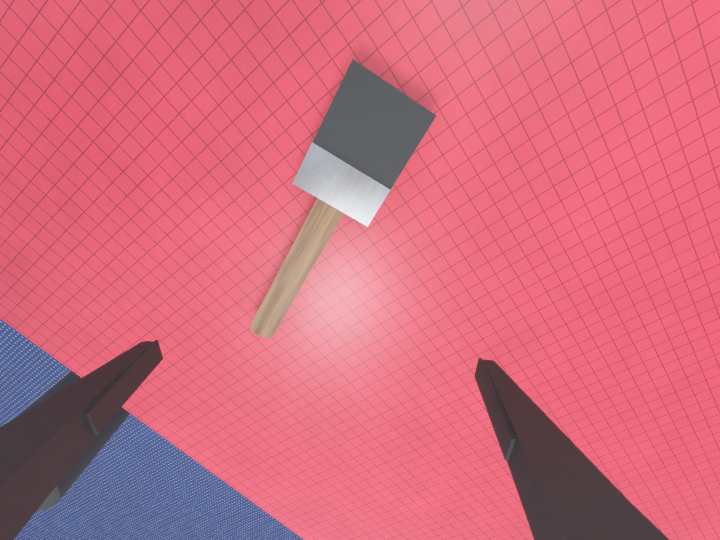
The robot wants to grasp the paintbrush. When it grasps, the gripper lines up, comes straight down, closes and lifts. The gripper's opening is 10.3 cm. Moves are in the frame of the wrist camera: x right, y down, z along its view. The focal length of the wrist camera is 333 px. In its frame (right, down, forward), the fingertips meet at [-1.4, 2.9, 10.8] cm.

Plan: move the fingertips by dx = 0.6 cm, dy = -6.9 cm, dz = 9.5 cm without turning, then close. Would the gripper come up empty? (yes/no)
no

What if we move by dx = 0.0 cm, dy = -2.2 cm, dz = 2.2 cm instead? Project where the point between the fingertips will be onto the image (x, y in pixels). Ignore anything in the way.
[325, 288]

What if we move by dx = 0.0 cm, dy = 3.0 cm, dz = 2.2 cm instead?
[323, 419]

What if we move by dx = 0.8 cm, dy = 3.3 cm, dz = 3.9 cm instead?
[346, 410]

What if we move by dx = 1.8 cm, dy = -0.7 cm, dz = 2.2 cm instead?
[370, 324]

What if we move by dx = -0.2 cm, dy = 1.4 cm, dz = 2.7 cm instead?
[320, 374]

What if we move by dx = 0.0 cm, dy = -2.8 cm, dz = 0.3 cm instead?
[317, 272]

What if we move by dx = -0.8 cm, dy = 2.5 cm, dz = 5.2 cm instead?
[314, 382]
